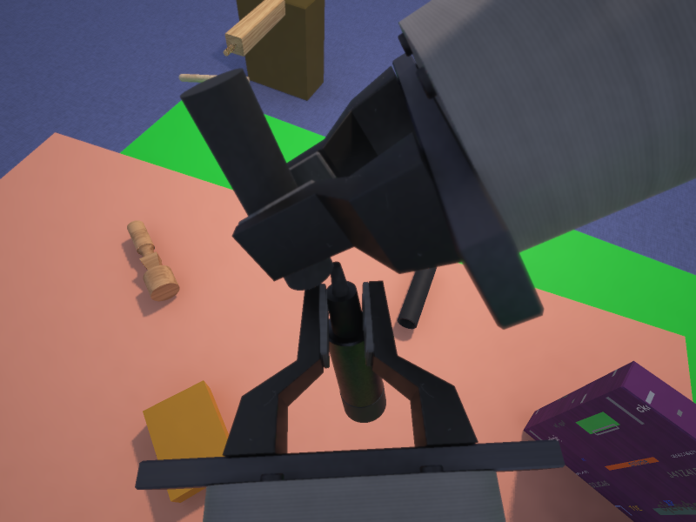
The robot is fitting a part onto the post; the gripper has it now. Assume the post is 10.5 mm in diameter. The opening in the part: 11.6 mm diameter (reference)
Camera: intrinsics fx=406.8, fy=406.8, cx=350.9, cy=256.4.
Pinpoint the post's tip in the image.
(335, 264)
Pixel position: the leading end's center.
(310, 273)
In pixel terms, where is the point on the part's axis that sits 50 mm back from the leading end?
(216, 92)
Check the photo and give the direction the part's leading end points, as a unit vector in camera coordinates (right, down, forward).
[0.32, 0.76, 0.57]
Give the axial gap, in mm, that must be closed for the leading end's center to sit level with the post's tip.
1.3 mm
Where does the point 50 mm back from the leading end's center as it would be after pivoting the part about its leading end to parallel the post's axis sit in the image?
(259, 81)
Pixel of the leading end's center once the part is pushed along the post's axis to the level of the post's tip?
(311, 277)
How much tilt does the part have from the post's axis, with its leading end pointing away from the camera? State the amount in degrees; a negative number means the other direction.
-2.1
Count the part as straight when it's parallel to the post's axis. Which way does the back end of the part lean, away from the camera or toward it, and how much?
Away from the camera, 2.1 degrees.
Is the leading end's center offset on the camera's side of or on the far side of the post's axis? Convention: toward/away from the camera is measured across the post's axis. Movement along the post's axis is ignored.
Camera's side
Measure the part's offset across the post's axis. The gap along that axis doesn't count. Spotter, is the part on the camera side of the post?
Yes
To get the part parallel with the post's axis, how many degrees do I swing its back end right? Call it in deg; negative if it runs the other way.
10.3
